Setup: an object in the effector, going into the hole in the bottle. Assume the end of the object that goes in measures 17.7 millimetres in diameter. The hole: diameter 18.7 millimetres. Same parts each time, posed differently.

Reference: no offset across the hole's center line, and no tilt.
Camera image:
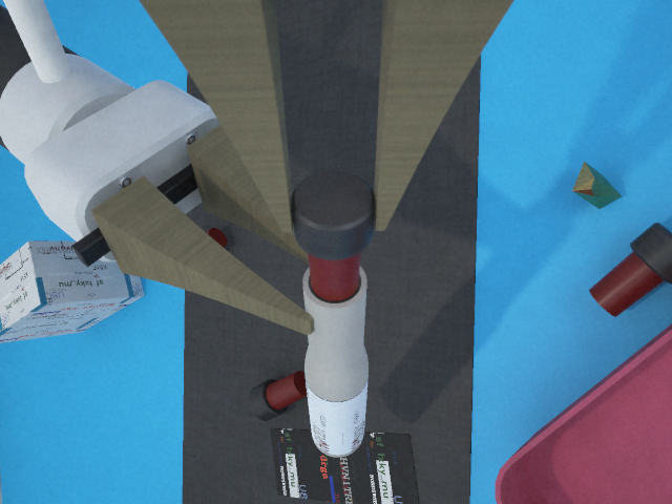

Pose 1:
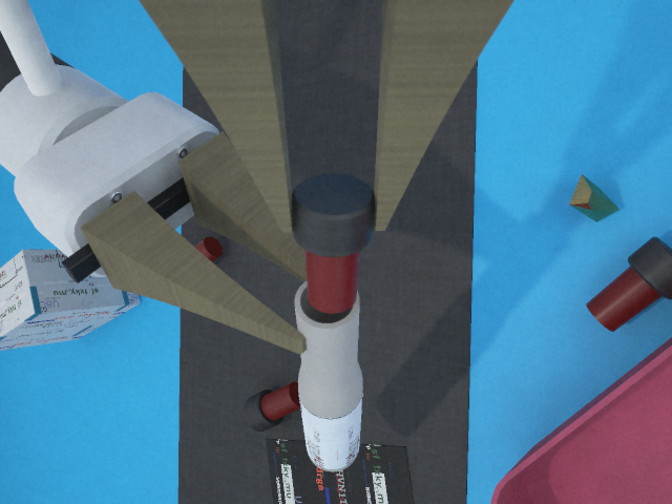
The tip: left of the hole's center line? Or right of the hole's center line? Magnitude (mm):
2 mm right

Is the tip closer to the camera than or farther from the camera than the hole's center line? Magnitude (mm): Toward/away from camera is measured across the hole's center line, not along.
0 mm
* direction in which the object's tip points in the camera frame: [-0.02, 0.78, 0.62]

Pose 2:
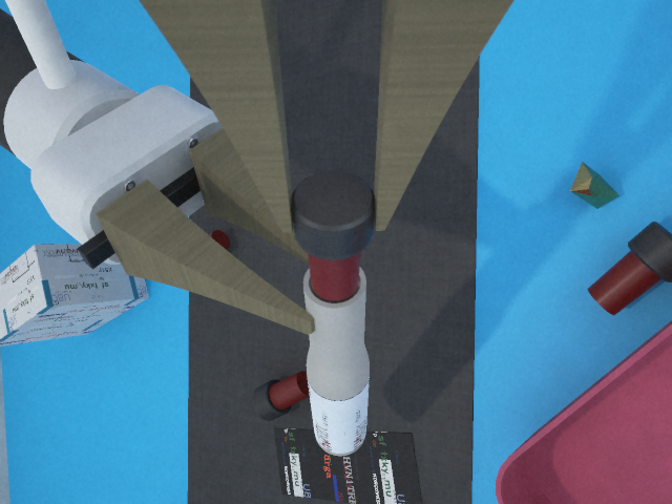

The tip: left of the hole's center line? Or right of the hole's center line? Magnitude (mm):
0 mm

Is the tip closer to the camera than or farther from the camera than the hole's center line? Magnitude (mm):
2 mm closer
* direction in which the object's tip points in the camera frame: [0.01, 0.63, 0.77]
